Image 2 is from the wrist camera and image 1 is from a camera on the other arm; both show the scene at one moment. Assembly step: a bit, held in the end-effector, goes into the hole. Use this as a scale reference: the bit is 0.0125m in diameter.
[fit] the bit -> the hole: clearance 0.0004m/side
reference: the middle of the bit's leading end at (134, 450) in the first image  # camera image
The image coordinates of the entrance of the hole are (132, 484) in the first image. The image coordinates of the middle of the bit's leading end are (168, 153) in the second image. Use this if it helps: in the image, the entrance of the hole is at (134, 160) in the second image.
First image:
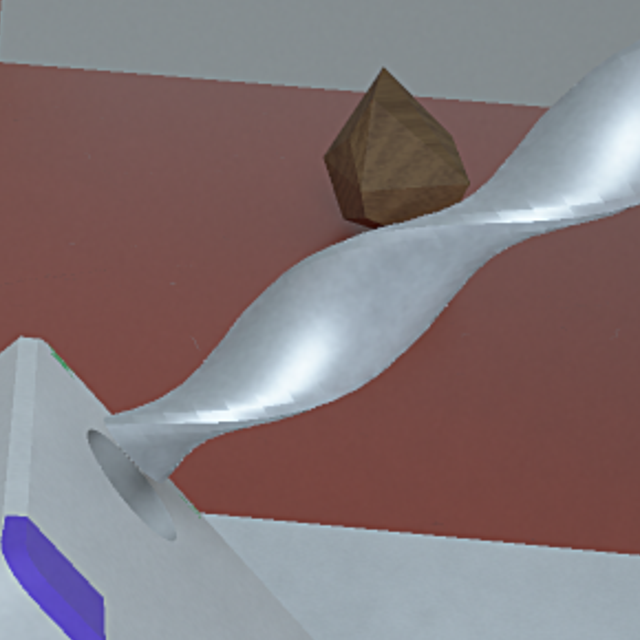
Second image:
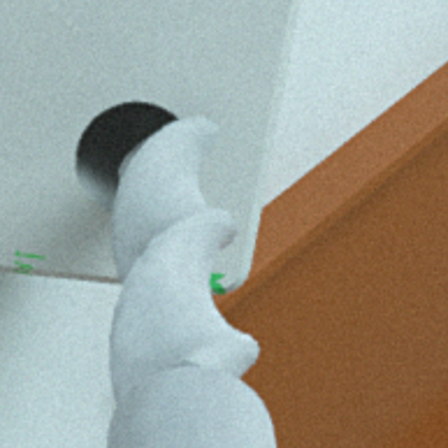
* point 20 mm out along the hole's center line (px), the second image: (153, 219)
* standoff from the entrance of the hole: 2.9 mm
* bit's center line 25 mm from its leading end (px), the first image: (365, 301)
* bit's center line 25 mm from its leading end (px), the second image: (174, 227)
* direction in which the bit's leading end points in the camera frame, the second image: [0.00, -0.44, 0.90]
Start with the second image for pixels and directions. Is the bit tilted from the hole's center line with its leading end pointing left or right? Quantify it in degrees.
5° right
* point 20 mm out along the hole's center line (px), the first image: (299, 355)
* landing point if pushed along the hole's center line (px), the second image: (166, 145)
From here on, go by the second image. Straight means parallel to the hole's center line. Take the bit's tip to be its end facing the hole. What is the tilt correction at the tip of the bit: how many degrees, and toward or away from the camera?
2° toward the camera
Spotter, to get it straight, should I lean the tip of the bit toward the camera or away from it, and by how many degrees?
Toward the camera, 2°
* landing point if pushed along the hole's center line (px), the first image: (111, 469)
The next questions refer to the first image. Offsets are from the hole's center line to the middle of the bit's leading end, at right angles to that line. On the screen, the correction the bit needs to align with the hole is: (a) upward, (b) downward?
(b) downward
